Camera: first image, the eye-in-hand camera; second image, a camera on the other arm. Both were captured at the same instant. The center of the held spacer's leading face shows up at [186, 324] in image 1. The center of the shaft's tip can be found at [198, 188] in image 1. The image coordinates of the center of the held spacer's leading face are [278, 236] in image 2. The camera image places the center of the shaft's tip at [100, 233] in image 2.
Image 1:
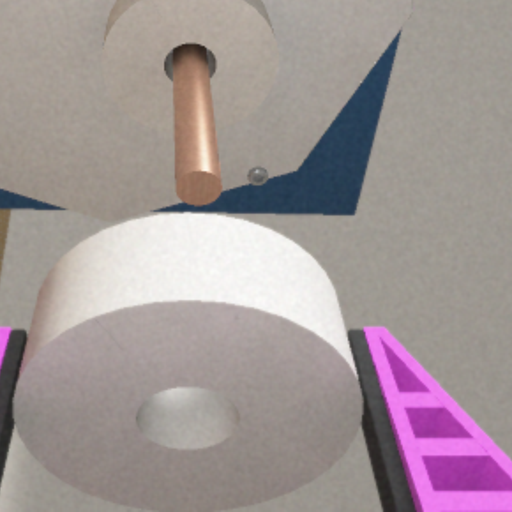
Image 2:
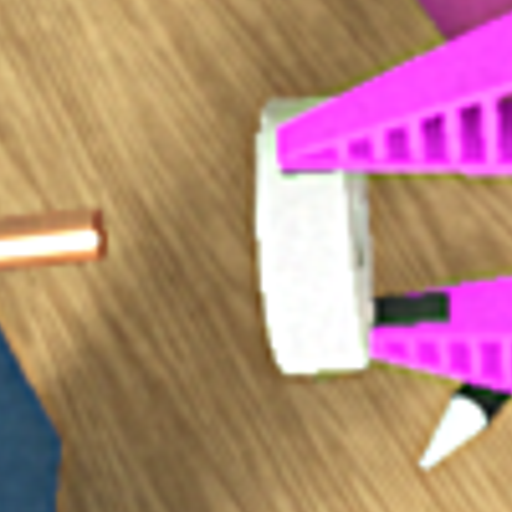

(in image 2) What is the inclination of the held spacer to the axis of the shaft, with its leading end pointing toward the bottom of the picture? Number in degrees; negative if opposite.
-2

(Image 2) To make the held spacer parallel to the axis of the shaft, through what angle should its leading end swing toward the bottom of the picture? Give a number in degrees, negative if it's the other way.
+2

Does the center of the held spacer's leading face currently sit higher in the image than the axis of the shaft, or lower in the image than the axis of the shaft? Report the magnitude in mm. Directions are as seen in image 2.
3.8 mm lower

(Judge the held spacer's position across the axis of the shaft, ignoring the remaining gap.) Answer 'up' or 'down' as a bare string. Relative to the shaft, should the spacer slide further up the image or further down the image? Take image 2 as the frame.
up
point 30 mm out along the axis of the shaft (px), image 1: [208, 326]
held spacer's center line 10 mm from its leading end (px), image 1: [187, 388]
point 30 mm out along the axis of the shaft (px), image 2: [269, 215]
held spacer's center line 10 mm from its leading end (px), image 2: [335, 232]
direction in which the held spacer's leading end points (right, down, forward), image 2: [-1.00, 0.07, 0.01]
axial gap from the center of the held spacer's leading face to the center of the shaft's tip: 31.1 mm
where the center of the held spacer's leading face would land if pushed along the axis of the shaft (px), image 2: [104, 254]
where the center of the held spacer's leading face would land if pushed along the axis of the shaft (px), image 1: [181, 180]
